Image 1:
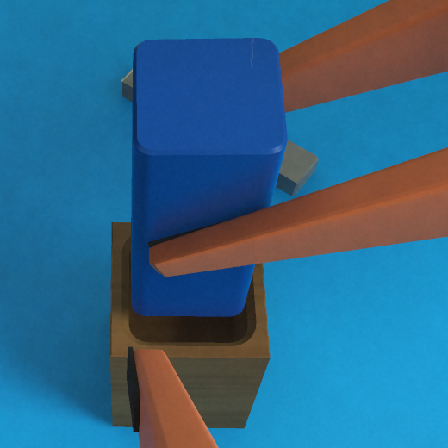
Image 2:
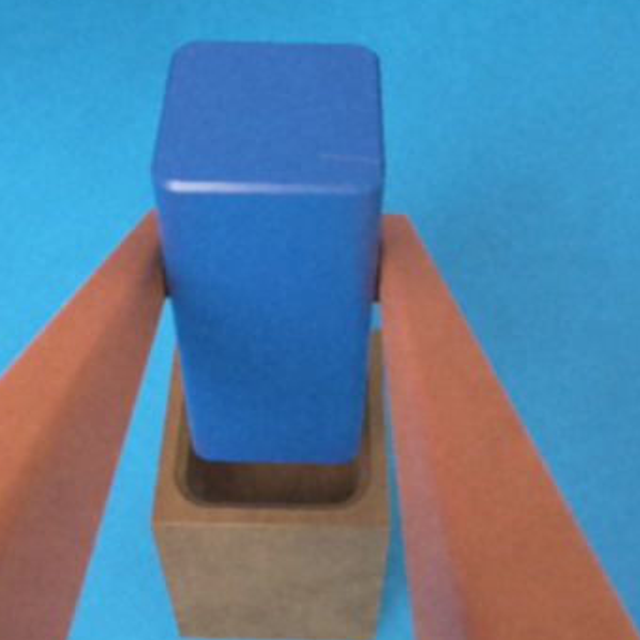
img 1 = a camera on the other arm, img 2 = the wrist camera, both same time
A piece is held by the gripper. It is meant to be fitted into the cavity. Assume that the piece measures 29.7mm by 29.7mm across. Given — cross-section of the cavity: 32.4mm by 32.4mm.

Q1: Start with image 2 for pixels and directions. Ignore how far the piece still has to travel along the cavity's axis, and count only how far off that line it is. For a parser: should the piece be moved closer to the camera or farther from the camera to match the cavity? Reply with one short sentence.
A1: It should be moved closer to the camera.

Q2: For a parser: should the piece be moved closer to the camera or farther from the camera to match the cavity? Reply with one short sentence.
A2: It should be moved closer to the camera.

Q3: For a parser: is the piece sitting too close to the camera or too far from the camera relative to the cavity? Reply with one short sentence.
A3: It is too far from the camera.

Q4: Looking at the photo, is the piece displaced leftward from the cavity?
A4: No

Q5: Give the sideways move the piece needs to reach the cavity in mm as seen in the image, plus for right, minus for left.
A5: -1 mm

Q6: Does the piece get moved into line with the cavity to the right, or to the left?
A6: left
